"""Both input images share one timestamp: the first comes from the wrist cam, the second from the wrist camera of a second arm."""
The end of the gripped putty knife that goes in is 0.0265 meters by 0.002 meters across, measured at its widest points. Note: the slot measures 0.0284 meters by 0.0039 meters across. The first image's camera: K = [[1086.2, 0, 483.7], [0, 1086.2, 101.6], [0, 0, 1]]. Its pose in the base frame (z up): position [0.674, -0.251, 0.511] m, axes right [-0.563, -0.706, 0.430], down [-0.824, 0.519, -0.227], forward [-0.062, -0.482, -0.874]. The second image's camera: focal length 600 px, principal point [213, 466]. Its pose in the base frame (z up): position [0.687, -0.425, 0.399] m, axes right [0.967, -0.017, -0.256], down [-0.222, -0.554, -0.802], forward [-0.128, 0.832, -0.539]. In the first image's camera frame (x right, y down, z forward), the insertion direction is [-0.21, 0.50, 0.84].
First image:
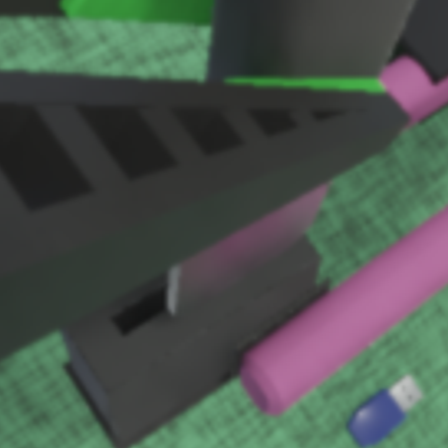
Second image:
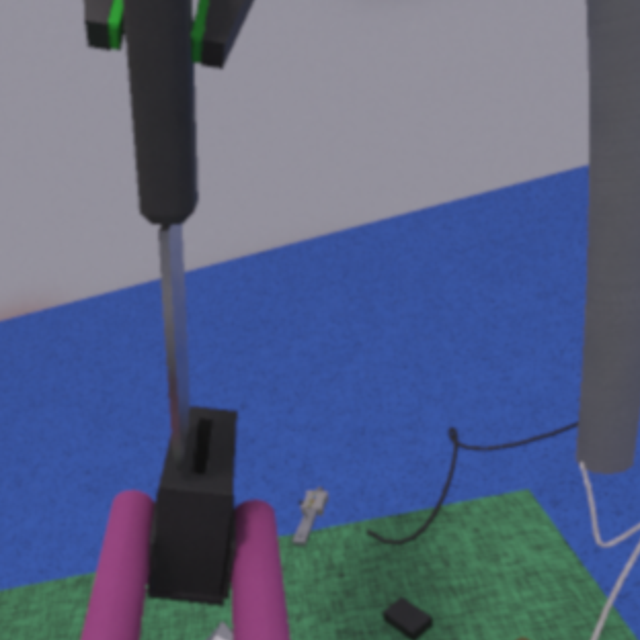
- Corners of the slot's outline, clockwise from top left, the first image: [110, 317], [255, 229], [267, 246], [123, 335]
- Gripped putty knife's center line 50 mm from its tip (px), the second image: [172, 242]
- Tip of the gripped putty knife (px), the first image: [237, 278]
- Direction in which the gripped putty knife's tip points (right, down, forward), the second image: [0.02, 0.84, 0.55]
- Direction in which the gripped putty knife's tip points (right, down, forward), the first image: [-0.28, 0.41, 0.87]
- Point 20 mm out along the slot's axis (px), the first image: [189, 235]
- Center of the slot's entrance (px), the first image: [191, 280]
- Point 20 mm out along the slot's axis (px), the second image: [209, 374]
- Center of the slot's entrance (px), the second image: [202, 443]
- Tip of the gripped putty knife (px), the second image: [183, 446]
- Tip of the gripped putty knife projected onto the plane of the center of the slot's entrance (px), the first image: [237, 283]
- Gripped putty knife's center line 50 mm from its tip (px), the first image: [267, 176]
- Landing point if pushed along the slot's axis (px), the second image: [182, 453]
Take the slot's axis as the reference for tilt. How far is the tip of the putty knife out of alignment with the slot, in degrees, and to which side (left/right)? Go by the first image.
3 degrees, left
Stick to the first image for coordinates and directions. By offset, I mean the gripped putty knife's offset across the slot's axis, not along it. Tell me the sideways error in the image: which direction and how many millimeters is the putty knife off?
Right, 7.6 mm
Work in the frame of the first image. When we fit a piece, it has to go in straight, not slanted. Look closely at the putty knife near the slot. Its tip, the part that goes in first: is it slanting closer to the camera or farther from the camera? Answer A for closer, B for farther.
B
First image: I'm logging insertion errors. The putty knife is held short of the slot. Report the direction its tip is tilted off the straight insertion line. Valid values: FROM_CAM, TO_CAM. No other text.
FROM_CAM
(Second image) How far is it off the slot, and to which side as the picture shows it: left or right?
4.9 mm to the left
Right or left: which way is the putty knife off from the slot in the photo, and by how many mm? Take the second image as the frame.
Left, 4.9 mm
